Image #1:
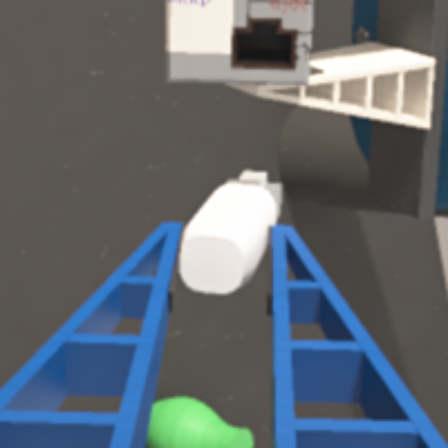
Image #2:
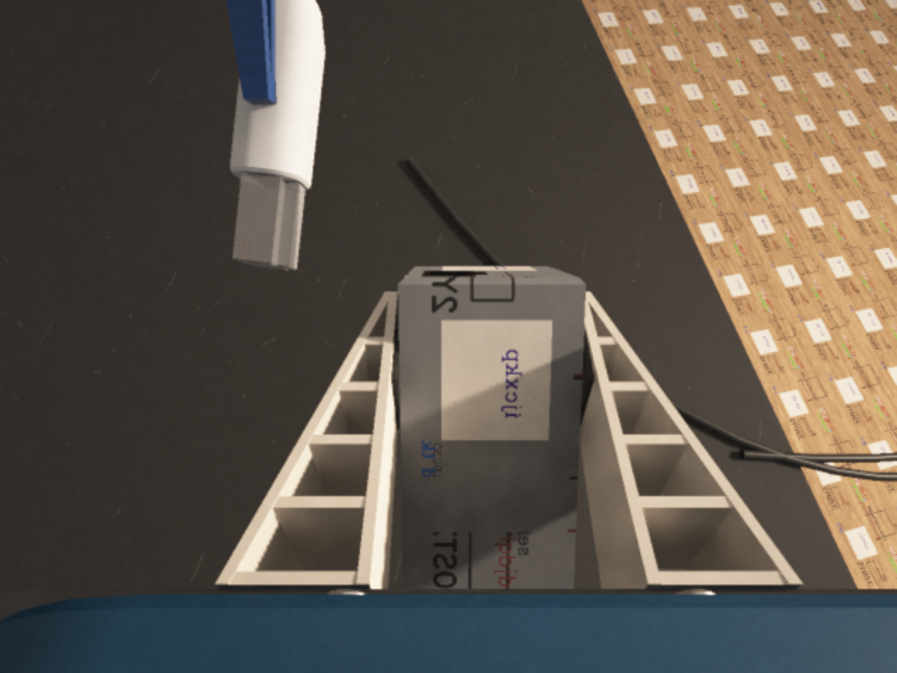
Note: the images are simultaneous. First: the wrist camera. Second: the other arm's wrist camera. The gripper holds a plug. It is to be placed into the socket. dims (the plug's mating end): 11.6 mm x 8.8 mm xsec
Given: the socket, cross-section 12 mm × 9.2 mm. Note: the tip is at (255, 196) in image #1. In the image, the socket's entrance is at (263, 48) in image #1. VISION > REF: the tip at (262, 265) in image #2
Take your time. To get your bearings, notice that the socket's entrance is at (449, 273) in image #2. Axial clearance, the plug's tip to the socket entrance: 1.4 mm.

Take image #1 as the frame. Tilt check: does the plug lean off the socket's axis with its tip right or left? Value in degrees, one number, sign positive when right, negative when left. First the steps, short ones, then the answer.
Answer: Tip at (255, 196)
30 mm back along its center line: (229, 236)
If it were straight, that would be at (253, 254)
The difference has a component of 24.5 px left
At about 5.22 px/mm, that's 24.5 / 5.22 = 4.7 mm
Its back end leans asin(4.7 / 30) = 9° that way, so its tip points right
Answer: +9

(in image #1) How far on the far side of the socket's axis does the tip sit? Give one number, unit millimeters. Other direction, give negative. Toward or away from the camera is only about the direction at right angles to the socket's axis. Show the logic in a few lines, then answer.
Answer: Image #1: tip at (255, 196), socket at (263, 48)
Image #2: tip at (262, 265), socket at (449, 273)
Let g be the gap along the axis, d the offset away from image #1's camera, and s the offset to the right in image #1
s ≈ -1.1 mm
In image #1 it looks 32.7 mm out along the axis: 0.23 g + 0.97 d + 0.01 s = 32.7
In image #2 it looks 1.4 mm out along the axis: 1.0 g - 0.07 s = 1.4
Solving: g = 1.3 mm, d = 33.4 mm
Answer: +33.4

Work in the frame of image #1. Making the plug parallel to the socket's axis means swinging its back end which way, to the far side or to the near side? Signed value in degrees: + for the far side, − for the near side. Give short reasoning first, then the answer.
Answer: Tip at (255, 196)
30 mm back along its center line: (229, 236)
If it were straight, that would be at (253, 254)
The difference has a component of 16.2 px to the near side
At about 4.82 px/mm, that's 16.2 / 4.82 = 3.4 mm
Its back end leans asin(3.4 / 30) = 7° that way, so its tip points to the far side
Answer: +7
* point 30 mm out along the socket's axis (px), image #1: (263, 86)
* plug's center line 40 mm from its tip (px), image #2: (286, 40)
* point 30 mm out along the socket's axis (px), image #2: (449, 94)
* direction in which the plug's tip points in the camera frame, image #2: [-0.11, 0.99, 0.02]
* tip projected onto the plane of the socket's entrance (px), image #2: (262, 273)
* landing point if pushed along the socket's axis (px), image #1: (255, 193)
